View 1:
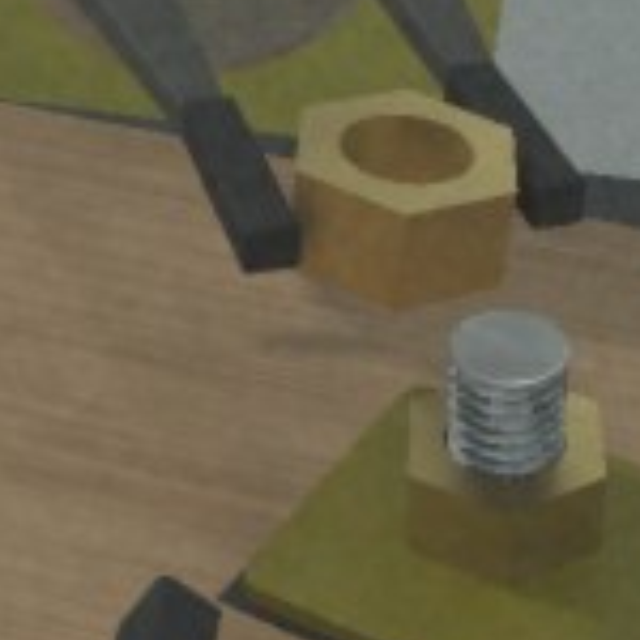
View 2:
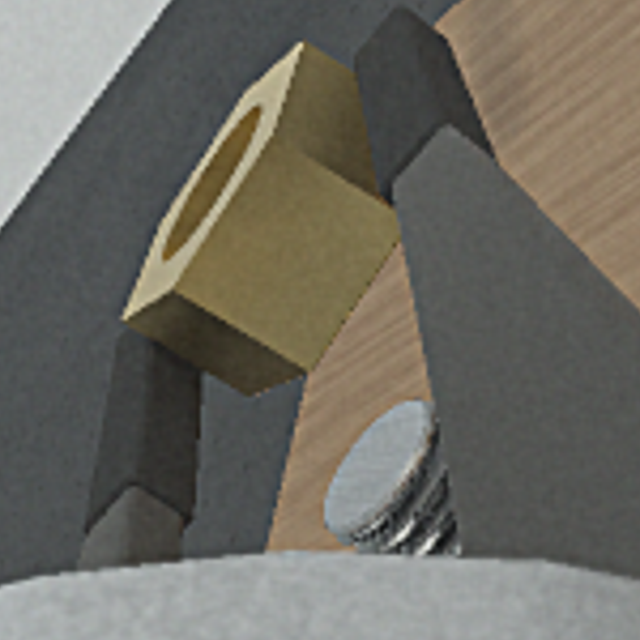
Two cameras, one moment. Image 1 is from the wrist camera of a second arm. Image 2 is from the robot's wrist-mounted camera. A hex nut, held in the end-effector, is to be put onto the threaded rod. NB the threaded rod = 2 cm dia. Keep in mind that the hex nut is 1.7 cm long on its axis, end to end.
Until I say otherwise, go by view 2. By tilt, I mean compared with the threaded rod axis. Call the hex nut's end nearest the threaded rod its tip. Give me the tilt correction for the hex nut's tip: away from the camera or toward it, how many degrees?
Away from the camera, 2°

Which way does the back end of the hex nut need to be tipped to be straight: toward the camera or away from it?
The back end needs to be tipped toward the camera.

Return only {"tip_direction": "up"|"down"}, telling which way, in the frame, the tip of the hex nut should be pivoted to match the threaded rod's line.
{"tip_direction": "down"}

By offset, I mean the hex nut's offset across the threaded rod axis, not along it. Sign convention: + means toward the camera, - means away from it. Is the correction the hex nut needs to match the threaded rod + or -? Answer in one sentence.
The correction is -.

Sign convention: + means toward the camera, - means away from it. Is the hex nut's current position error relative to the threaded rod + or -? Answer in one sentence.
The error is +.

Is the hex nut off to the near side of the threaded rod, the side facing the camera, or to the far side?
near

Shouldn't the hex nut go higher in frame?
No
